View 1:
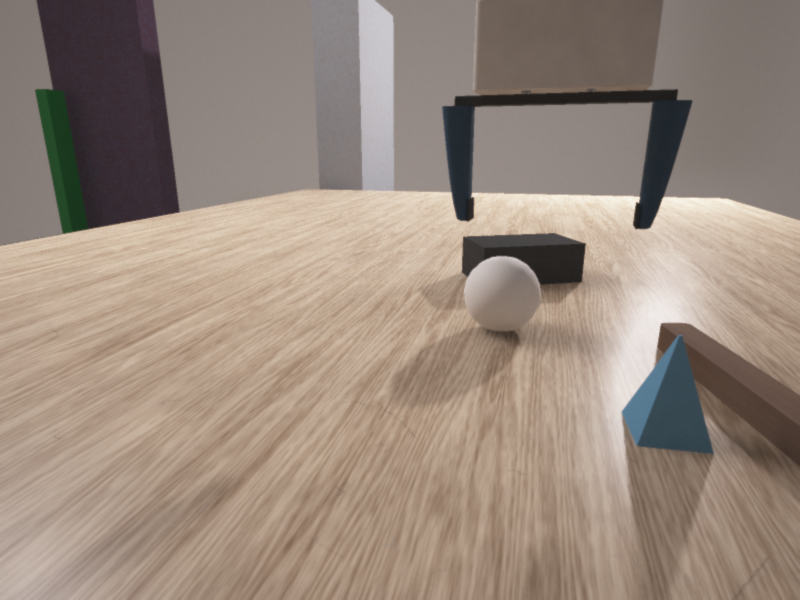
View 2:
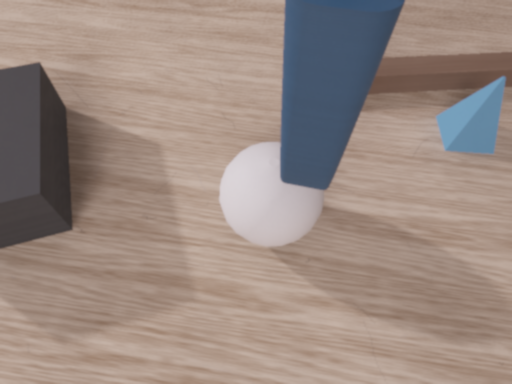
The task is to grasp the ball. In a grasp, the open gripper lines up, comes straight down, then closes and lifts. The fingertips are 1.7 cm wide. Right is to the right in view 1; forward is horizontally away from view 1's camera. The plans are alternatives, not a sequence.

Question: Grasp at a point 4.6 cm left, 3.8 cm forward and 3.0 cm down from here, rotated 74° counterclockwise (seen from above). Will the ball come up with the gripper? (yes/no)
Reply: no

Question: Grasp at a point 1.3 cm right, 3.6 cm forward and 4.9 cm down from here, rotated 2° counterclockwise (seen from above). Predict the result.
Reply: A finger hits the ball on the way in.

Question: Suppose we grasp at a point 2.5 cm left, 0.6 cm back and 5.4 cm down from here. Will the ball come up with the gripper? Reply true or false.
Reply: false

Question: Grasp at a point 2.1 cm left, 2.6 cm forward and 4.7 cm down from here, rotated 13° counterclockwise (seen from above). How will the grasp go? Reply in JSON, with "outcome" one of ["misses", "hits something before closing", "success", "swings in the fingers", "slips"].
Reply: {"outcome": "success"}
